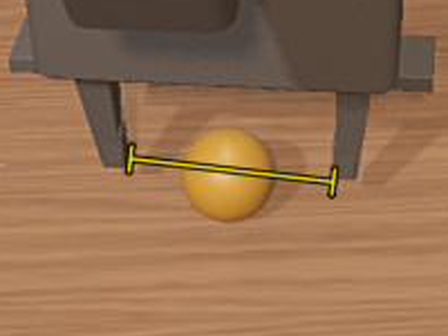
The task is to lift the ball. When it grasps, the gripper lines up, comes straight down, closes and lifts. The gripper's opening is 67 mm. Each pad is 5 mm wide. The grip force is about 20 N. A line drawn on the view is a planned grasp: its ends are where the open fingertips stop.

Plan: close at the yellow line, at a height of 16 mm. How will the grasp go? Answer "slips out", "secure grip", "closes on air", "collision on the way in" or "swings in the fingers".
secure grip
